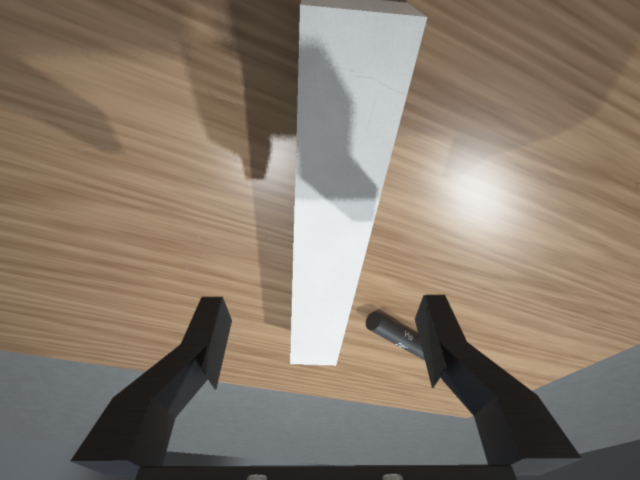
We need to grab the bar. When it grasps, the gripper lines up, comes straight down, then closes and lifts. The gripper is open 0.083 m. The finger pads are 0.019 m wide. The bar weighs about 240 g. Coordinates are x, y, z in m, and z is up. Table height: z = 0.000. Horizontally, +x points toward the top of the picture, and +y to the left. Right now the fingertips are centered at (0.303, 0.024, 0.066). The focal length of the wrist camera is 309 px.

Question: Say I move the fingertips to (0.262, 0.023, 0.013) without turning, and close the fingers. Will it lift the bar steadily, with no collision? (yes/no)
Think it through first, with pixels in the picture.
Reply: Open fingertips: (258, 274) and (386, 273)
Their height above the table: 0.013 m
Way in: clear.
The fingers overlap it by 0.017 m from their tips.
Width at the pads: 0.039 m
Once gripped, the pads press on it about 5° from head-on.
Weight: about 240 g
Center of mass: (326, 253), 0.022 m horizontally from the middle of where it's gripped
The pads can hold that.
Answer: yes
